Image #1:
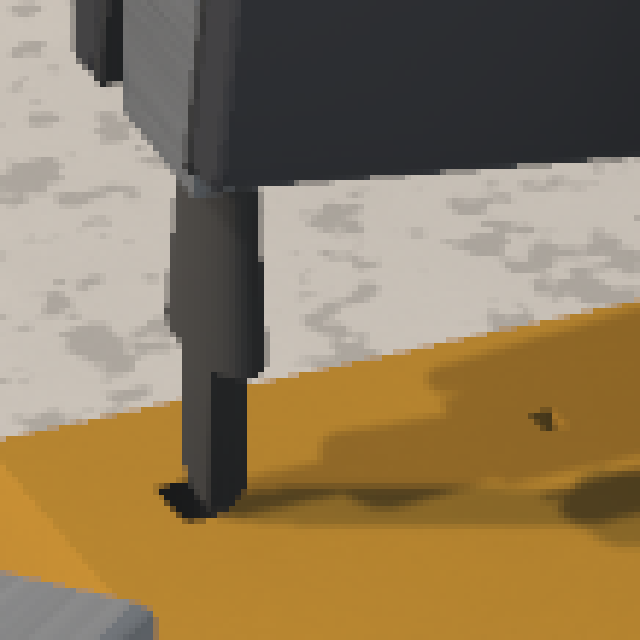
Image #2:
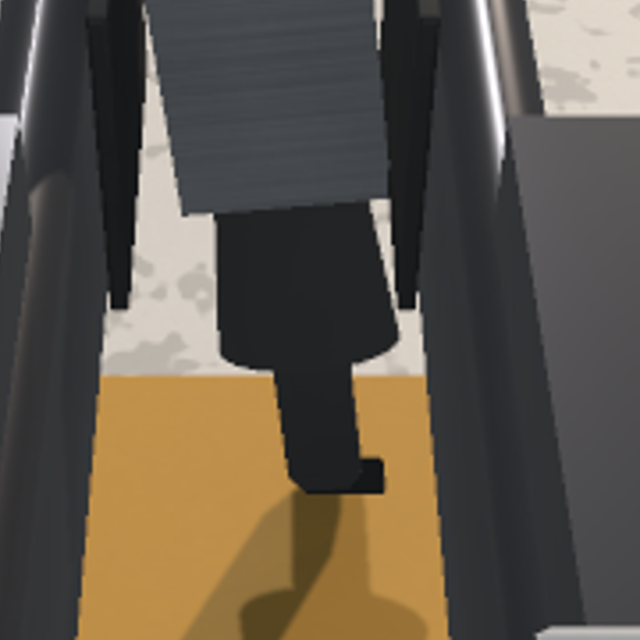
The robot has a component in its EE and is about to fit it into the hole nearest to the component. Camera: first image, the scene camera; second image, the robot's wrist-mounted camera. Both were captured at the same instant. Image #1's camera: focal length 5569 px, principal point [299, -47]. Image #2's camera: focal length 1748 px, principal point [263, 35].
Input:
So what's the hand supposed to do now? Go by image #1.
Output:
Tilt the component's rear end 2° left and 6° away from the camera, pivoting on its tip. Move the component 1 mm left and 1 mm away from the camera. Then guide it straight in.
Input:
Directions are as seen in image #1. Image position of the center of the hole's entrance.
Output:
[192, 500]
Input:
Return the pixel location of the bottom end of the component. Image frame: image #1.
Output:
[212, 497]
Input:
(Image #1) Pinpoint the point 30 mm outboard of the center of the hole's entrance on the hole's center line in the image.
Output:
[176, 28]
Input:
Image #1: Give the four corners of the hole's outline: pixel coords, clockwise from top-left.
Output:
[152, 487], [199, 477], [232, 512], [185, 523]
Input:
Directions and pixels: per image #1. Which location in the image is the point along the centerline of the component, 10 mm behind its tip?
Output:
[215, 351]
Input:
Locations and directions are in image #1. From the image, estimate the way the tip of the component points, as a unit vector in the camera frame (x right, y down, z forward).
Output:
[-0.02, 0.88, 0.47]
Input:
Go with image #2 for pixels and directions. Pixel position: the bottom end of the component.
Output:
[326, 480]
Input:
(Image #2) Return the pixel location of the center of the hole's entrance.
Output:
[343, 475]
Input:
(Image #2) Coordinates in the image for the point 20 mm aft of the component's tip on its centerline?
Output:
[293, 220]
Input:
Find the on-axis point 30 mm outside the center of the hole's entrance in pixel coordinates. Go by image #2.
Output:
[359, 60]
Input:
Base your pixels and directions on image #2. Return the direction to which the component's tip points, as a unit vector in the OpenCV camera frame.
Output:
[0.11, 0.83, 0.55]
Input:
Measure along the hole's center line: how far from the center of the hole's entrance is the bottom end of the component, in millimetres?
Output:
1 mm
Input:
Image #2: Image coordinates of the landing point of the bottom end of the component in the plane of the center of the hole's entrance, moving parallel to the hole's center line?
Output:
[326, 486]
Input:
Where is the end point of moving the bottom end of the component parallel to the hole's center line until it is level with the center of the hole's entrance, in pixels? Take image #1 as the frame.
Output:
[212, 504]
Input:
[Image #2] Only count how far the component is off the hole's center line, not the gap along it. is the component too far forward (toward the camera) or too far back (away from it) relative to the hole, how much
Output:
too far forward, 1 mm
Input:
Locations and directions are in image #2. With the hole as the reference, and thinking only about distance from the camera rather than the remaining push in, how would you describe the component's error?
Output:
Closer to the camera than the target
